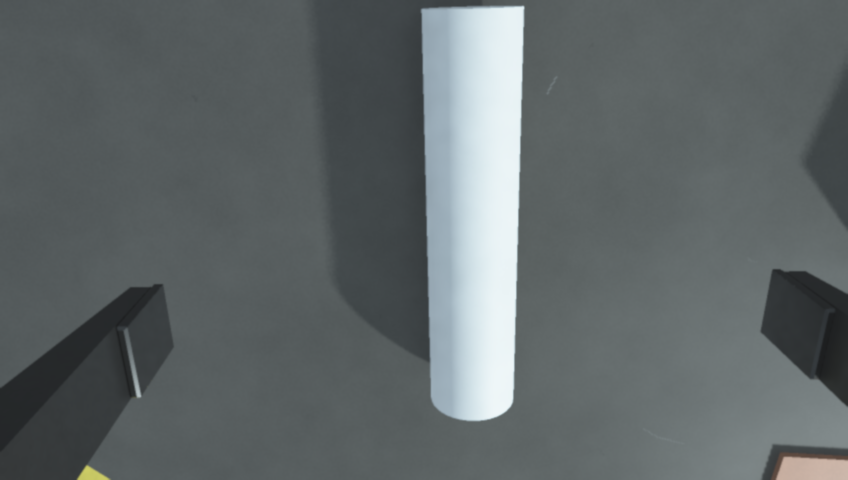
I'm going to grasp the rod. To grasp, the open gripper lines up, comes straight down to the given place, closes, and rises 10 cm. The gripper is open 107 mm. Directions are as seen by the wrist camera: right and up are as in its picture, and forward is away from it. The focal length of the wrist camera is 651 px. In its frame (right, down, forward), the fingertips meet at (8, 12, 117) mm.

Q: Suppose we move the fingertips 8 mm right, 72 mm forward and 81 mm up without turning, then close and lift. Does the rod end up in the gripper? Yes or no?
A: Yes

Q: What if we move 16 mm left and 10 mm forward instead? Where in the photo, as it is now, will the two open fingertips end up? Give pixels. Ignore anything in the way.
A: (105, 308) and (657, 294)

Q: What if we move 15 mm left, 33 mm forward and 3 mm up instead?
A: (160, 286) and (626, 275)

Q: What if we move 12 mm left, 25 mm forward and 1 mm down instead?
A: (159, 308) and (651, 296)

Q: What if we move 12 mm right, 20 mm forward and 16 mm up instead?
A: (264, 227) and (770, 215)
